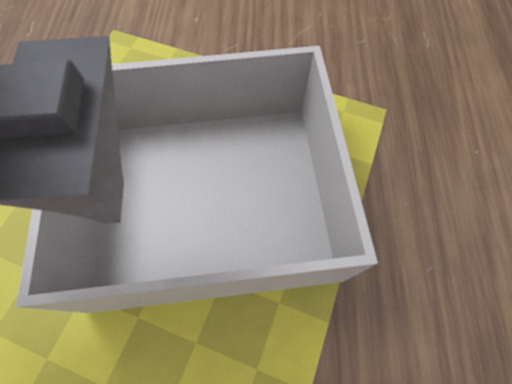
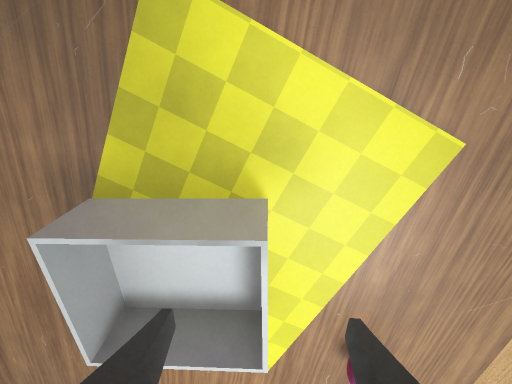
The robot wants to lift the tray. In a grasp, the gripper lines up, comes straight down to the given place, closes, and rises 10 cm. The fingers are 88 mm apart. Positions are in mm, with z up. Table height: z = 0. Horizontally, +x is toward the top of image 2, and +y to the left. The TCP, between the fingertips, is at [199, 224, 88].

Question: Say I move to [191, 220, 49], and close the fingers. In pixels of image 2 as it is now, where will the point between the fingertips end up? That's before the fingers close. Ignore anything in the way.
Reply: [267, 279]

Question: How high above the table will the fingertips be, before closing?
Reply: 49 mm

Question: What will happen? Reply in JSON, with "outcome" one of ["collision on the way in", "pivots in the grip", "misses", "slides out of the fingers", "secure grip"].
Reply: {"outcome": "secure grip"}
